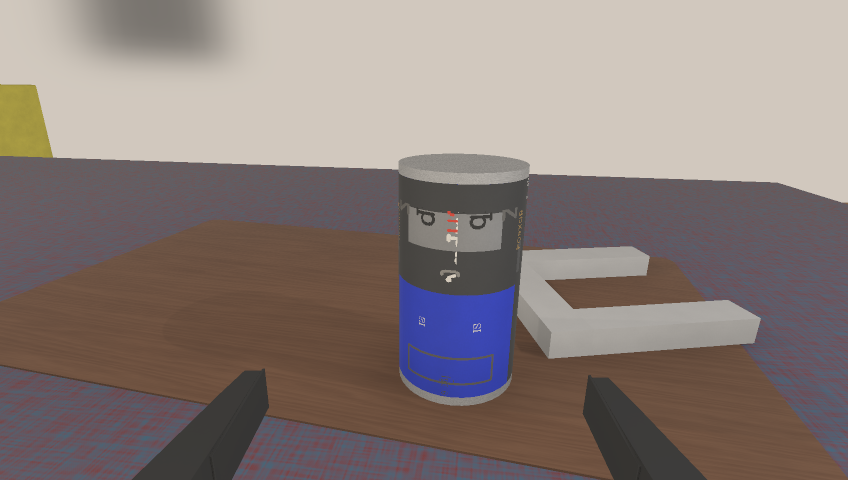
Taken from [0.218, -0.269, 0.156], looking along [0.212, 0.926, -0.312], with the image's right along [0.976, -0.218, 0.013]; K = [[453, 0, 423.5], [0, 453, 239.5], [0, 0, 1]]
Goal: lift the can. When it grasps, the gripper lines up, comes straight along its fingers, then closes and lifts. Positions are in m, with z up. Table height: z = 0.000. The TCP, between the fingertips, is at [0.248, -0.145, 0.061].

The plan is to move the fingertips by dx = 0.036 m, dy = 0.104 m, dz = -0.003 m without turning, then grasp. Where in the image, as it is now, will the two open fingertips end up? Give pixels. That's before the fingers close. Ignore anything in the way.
[353, 272] and [541, 275]

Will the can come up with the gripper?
Yes.

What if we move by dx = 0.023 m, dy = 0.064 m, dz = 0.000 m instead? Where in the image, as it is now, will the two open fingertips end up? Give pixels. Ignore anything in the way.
[331, 300] and [555, 304]

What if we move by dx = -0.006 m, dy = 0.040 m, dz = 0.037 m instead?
[252, 247] and [526, 252]

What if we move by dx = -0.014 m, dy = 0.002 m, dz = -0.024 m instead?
[230, 446] and [535, 453]
